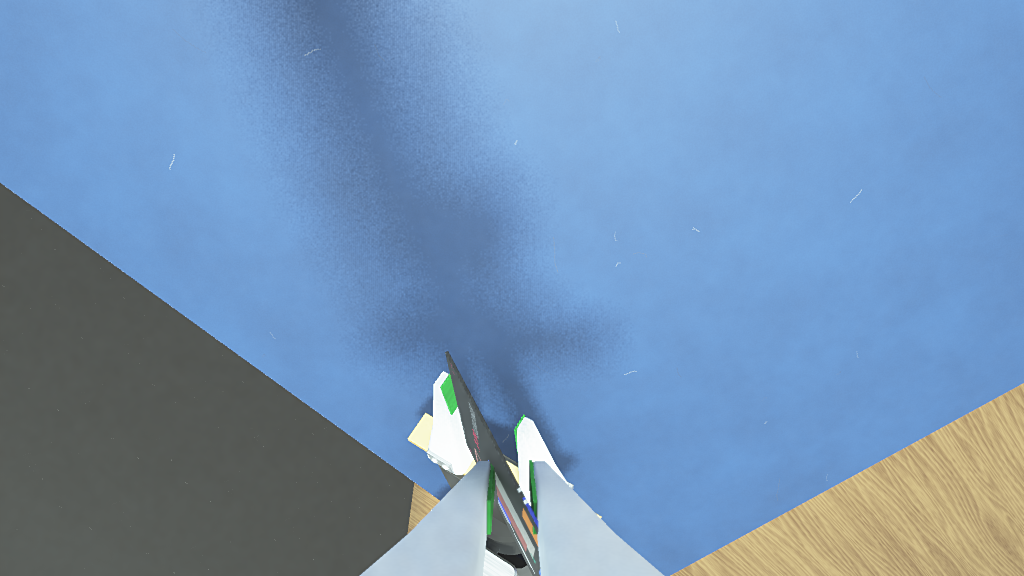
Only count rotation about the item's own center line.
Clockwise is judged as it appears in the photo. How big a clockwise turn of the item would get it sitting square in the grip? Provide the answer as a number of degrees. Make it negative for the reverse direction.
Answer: 28.3
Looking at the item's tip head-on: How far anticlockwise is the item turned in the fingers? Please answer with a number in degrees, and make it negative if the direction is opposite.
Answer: -28.3
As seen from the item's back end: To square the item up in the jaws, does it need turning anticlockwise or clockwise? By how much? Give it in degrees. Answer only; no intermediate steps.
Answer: 28.3 degrees clockwise
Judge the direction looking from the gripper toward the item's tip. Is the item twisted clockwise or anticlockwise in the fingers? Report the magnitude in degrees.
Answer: 28.3 degrees anticlockwise
